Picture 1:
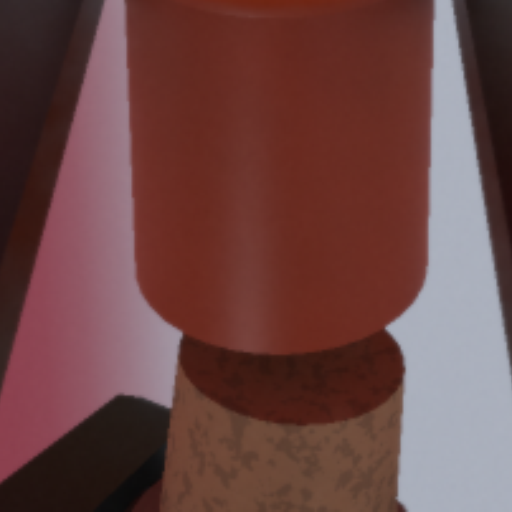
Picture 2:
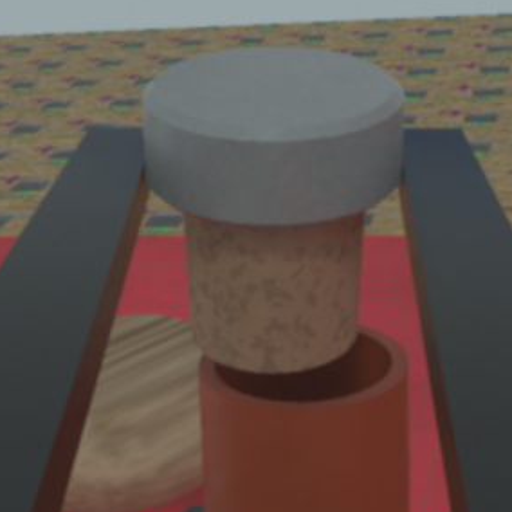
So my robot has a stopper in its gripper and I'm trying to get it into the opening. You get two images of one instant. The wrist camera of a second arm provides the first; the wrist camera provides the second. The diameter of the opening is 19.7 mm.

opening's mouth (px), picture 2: (303, 361)
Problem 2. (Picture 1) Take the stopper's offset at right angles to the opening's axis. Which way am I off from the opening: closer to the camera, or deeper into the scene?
Closer to the camera.
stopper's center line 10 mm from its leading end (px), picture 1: (281, 466)
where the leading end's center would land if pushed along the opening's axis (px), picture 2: (276, 376)
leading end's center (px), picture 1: (291, 355)
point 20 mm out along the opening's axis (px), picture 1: (282, 462)
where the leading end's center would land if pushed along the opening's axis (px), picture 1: (291, 295)
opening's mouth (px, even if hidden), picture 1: (281, 259)
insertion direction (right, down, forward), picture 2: [0.02, 0.99, 0.16]
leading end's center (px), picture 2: (274, 327)
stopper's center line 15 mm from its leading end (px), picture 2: (274, 198)
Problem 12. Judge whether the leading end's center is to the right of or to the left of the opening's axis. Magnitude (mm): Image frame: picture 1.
right, 1 mm
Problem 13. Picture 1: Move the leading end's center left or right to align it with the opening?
left
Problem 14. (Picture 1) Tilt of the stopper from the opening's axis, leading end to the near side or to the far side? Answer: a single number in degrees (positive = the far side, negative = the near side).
5
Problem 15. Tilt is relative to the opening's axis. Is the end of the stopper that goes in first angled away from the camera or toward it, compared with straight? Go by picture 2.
away
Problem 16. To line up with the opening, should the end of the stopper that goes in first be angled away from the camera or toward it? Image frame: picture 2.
toward
